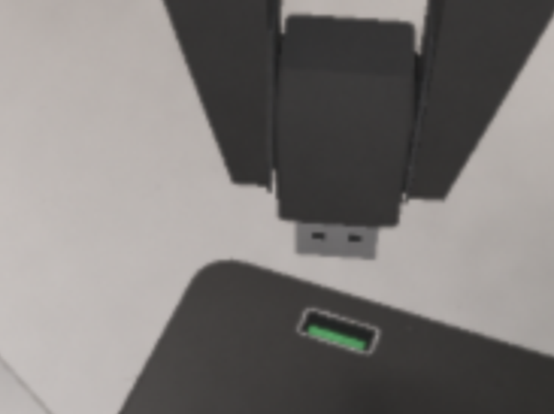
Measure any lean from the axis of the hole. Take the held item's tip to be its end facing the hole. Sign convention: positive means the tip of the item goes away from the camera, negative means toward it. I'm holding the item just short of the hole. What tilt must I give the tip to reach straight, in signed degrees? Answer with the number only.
-7
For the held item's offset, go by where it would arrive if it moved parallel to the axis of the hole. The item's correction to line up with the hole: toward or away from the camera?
Away
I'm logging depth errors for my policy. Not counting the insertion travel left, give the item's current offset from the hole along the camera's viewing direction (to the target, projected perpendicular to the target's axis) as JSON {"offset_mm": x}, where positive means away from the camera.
{"offset_mm": -2.5}
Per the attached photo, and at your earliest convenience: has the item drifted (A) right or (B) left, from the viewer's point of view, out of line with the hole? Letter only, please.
B
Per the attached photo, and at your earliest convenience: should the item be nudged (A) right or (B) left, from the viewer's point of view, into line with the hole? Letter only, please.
A
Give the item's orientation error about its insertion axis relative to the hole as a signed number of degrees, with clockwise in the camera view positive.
-15°
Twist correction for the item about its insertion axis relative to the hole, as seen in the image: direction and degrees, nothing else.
clockwise 15°
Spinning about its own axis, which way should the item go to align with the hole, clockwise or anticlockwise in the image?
It should go clockwise.
